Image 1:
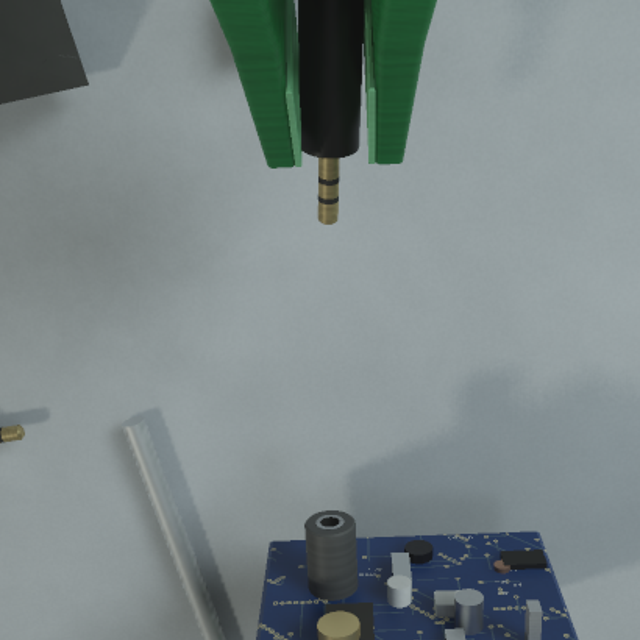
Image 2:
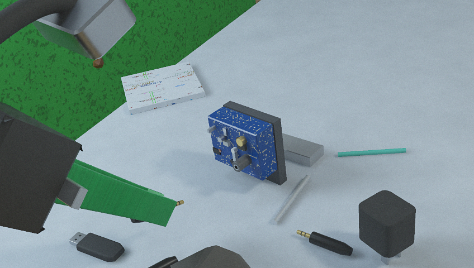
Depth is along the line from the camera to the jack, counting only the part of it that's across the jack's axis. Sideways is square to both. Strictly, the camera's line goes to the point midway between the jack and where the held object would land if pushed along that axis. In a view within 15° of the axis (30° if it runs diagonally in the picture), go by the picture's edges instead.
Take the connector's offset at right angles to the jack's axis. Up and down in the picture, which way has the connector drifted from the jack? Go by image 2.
Up
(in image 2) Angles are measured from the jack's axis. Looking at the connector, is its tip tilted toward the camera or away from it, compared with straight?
away
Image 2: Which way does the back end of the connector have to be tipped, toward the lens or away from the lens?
Away from the lens
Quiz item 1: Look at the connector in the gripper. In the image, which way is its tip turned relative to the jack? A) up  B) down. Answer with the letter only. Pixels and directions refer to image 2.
B
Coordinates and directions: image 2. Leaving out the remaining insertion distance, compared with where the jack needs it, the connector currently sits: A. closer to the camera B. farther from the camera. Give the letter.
B
